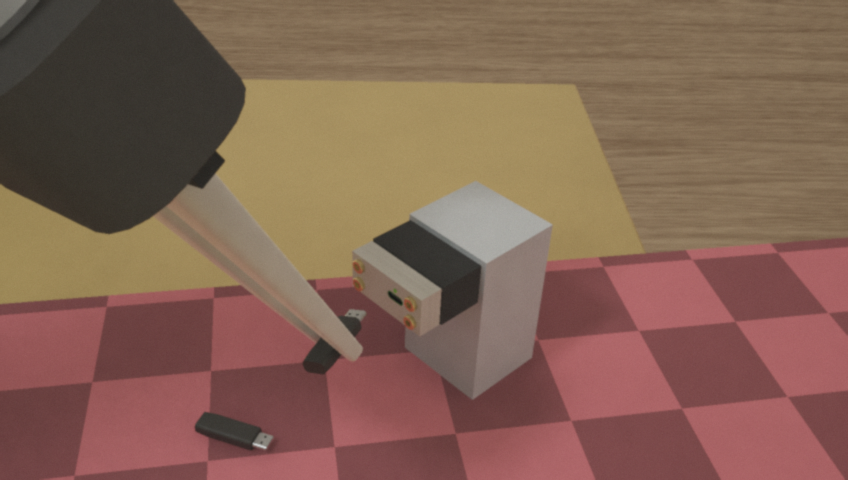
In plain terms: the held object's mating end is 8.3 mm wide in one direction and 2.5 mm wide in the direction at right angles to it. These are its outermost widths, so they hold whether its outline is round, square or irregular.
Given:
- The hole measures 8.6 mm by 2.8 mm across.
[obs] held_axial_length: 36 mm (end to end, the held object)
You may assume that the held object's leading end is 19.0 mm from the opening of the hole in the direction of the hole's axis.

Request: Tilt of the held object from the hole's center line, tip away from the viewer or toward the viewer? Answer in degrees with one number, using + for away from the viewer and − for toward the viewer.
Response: 15
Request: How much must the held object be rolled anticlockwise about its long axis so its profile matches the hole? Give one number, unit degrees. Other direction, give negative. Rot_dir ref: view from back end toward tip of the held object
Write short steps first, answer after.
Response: Across its tip, its midline runs from [349, 311] to [366, 312]
Matched to the hole, that would run from [349, 309] to [366, 315]
So it's rolled about 16° anticlockwise
=> -16
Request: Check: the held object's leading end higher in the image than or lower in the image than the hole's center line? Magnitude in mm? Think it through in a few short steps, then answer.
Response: Tip at [358, 312], hole at [395, 298]
Gap along the axis ≈ 19.0 mm
Pushed straight in, it lands at [392, 292]
Its miss has a component of 6.1 px toward the top of the picture
Scale that way ≈ 2.35 px/mm
Offset = 6.1 / 2.35 = 2.6 mm
=> Higher, 2.6 mm
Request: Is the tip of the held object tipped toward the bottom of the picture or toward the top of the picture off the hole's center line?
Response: Up
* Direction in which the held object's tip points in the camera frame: [0.41, -0.53, 0.74]
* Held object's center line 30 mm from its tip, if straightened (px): [299, 345]
